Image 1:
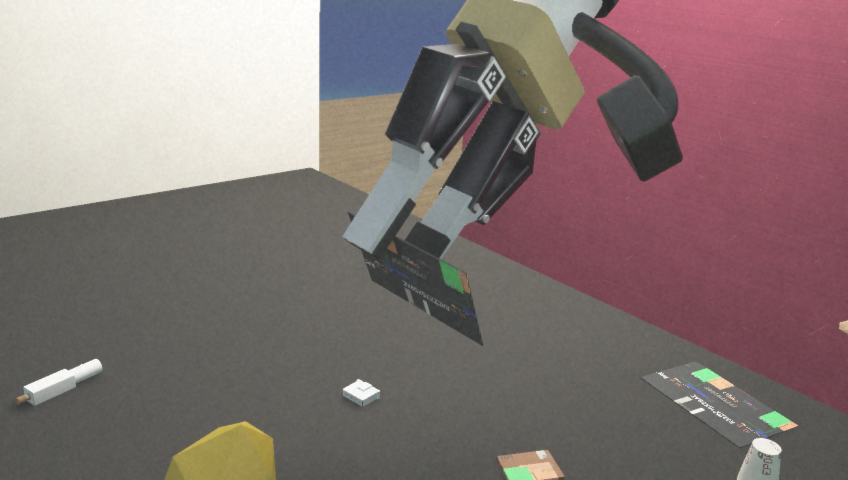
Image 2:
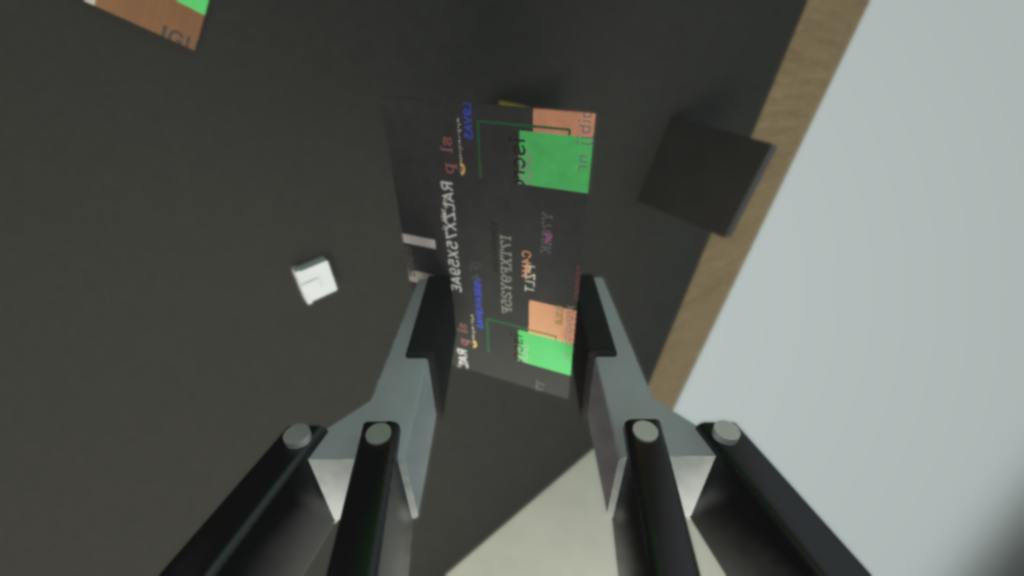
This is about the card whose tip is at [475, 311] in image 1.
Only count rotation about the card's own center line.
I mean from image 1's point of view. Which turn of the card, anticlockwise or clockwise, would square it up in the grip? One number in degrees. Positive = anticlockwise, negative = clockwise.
23
